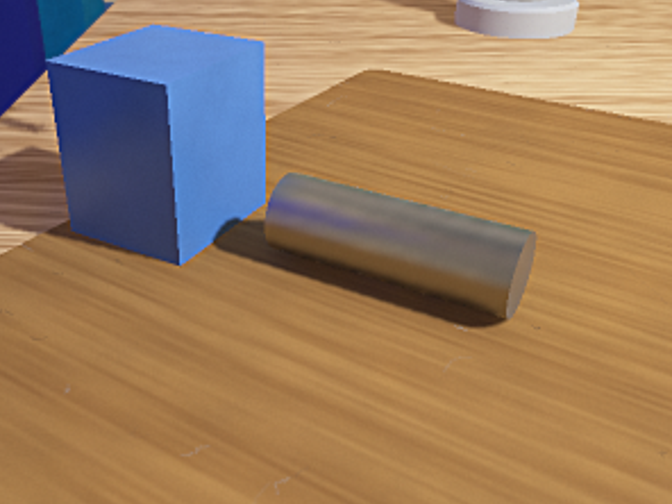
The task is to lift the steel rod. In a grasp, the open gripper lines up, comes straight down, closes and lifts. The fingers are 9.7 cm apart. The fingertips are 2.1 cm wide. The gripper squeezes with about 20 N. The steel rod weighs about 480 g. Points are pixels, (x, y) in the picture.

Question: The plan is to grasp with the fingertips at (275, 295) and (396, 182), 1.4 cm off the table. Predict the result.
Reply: It's held firmly, and lifts cleanly.
